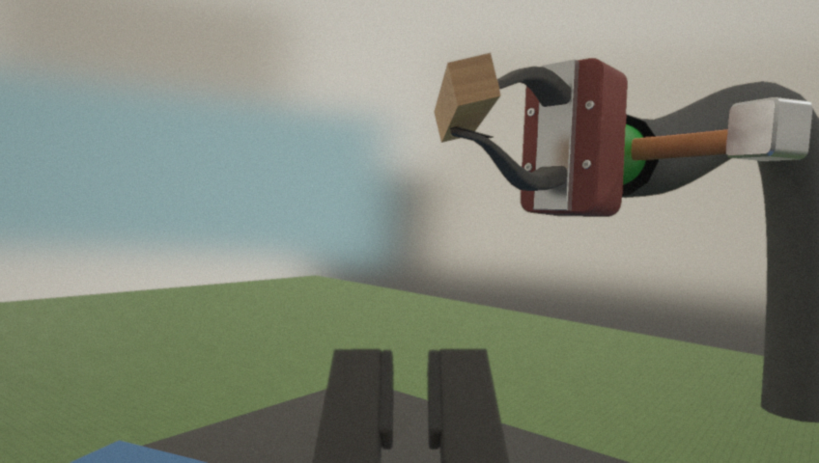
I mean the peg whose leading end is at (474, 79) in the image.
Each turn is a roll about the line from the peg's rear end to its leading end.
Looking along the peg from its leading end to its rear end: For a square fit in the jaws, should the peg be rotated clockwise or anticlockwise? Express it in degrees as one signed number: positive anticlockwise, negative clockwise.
-16
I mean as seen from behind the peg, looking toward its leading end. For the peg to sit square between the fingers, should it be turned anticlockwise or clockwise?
Anticlockwise
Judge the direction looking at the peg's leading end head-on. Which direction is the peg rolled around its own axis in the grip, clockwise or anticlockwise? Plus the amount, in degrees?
Anticlockwise, 16°
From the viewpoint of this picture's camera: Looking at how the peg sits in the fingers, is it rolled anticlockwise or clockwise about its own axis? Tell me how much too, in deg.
Anticlockwise, 16°
